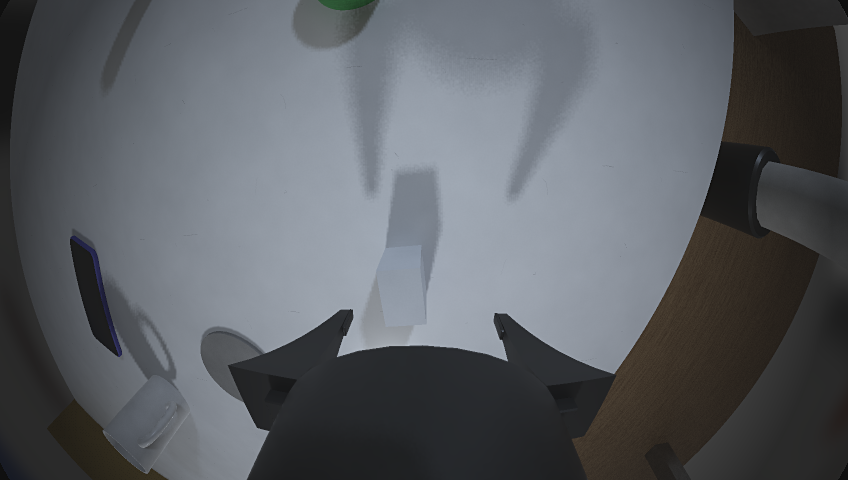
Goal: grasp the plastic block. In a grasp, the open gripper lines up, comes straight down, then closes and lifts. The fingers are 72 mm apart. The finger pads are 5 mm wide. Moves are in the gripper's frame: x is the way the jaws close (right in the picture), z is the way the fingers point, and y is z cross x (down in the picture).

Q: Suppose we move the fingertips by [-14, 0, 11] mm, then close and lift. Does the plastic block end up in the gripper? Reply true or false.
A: true
